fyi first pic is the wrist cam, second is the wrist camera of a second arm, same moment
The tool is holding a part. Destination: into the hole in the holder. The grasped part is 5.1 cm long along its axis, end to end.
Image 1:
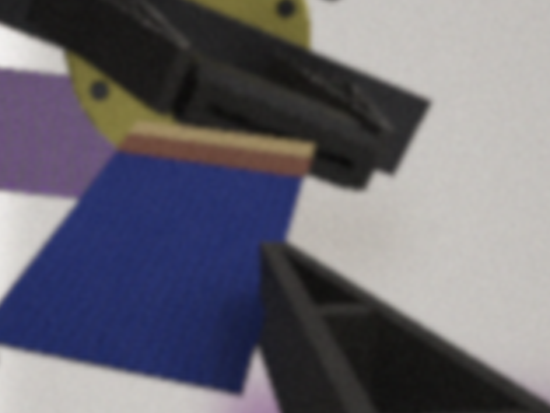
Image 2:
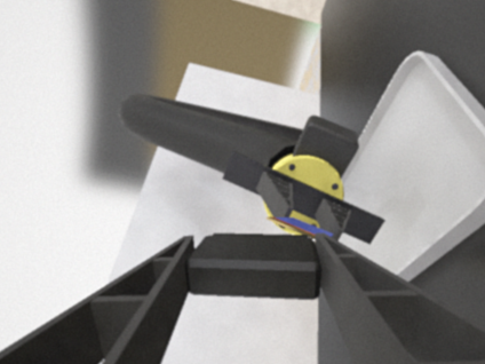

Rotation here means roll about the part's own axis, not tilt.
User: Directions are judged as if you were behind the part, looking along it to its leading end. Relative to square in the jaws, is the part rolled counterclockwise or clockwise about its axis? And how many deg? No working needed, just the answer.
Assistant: 3 degrees clockwise

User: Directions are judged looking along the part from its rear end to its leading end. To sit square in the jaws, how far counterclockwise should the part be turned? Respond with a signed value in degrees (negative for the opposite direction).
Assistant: 3

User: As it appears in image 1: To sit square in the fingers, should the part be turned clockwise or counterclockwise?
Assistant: counterclockwise
